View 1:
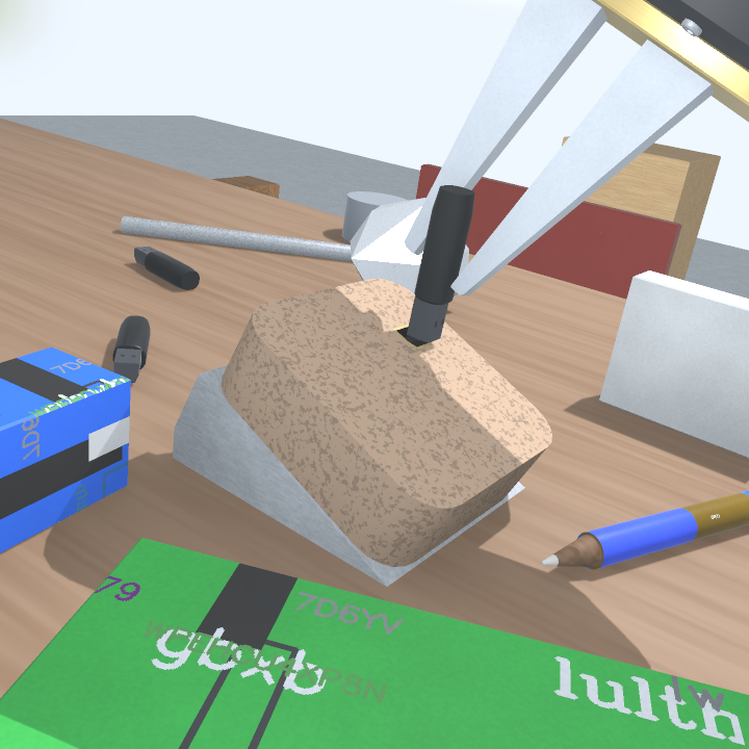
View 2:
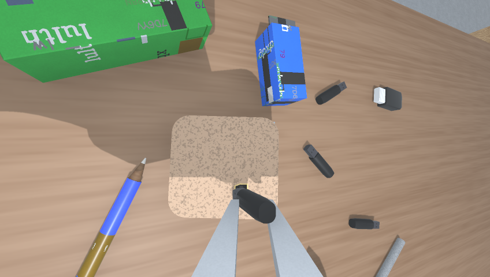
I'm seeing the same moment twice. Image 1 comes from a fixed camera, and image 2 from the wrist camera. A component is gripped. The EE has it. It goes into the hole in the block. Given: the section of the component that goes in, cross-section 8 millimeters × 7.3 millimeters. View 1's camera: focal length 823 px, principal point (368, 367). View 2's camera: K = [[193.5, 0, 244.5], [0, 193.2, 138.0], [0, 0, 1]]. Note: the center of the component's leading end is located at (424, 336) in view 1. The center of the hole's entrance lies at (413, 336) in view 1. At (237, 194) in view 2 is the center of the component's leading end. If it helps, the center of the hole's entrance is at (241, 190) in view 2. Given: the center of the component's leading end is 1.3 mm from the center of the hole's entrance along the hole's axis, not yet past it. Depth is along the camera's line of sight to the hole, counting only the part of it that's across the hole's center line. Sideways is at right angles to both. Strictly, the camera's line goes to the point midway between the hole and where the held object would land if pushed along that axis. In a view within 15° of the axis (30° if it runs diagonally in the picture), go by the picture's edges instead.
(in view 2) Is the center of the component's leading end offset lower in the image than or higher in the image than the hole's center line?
lower
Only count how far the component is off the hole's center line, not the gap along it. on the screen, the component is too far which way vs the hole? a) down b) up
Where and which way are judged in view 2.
a
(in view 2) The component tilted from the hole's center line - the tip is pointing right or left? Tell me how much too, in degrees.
left, 20 degrees
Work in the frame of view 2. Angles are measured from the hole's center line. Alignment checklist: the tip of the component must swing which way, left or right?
right
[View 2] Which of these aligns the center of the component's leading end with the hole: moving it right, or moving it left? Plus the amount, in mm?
right, 2 mm
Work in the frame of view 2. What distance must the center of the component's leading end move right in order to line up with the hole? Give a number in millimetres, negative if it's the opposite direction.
2
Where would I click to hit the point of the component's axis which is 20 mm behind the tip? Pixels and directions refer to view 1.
(439, 271)
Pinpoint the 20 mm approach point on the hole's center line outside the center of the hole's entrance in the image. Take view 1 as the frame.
(447, 283)
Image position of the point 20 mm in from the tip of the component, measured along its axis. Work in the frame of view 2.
(248, 201)
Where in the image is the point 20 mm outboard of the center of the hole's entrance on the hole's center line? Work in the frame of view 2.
(240, 197)
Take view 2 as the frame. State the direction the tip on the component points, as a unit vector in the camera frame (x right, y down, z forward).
[-0.35, 0.07, 0.93]
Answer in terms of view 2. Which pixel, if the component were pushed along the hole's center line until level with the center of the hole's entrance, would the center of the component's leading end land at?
(237, 193)
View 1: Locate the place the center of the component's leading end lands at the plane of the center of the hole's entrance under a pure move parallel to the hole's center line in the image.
(422, 339)
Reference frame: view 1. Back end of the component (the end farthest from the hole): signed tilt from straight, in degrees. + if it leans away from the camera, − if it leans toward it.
7°
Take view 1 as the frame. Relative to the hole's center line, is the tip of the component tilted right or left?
right
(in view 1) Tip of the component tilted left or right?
Right
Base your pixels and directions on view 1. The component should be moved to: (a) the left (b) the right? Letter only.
a
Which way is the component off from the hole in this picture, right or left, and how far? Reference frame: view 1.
Right, 3 mm
